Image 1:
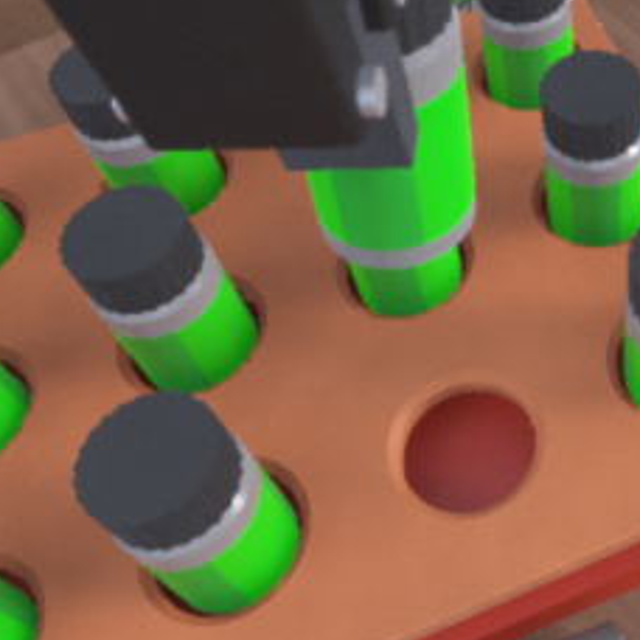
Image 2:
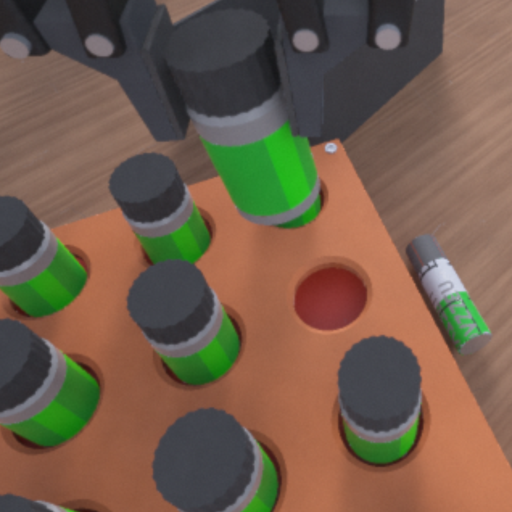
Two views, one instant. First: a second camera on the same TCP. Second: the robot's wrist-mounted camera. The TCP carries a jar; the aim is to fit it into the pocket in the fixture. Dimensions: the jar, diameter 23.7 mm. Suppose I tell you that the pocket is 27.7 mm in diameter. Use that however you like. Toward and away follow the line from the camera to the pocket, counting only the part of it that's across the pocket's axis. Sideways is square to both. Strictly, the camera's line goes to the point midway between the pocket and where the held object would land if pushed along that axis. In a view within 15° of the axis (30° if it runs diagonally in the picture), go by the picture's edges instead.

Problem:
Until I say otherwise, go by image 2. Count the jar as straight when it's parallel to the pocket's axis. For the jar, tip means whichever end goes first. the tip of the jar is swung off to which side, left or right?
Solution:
right
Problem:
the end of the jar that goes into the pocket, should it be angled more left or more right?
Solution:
left
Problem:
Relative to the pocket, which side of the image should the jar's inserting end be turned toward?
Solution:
Left
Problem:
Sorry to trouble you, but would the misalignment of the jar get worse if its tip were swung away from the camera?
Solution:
No
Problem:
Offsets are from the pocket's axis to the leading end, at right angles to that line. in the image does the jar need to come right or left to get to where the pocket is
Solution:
right
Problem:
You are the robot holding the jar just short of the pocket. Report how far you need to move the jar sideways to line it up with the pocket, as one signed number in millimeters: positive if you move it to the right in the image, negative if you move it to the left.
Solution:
+9.0 mm
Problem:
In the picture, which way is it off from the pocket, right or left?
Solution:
left
